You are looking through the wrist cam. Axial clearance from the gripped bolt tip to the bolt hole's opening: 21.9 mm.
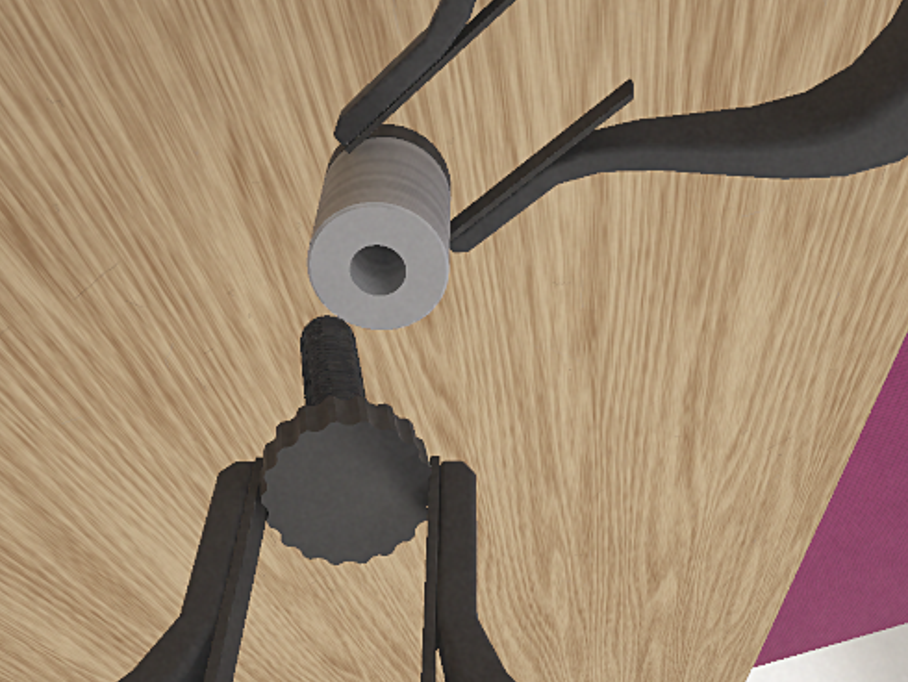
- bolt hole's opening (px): (377, 270)
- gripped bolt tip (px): (327, 339)
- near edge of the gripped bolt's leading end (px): (330, 314)
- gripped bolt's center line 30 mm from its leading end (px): (348, 496)
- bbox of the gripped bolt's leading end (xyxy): [300, 314, 354, 364]
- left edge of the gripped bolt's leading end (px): (300, 336)
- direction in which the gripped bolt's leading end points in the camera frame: [-0.15, -0.59, 0.80]
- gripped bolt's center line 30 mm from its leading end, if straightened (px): (292, 536)
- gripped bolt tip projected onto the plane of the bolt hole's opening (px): (345, 239)

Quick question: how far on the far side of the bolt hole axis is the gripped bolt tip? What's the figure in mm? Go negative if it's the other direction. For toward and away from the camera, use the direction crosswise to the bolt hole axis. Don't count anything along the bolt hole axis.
-3.4

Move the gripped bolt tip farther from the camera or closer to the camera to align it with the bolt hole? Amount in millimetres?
farther, 3.4 mm

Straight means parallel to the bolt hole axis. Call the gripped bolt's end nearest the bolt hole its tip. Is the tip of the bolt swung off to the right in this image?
No.

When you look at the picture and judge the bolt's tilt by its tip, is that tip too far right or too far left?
The tip is too far left.

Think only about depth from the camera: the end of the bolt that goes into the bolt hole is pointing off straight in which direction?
Away from the camera

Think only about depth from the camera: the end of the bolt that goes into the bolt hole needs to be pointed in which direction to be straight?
Toward the camera
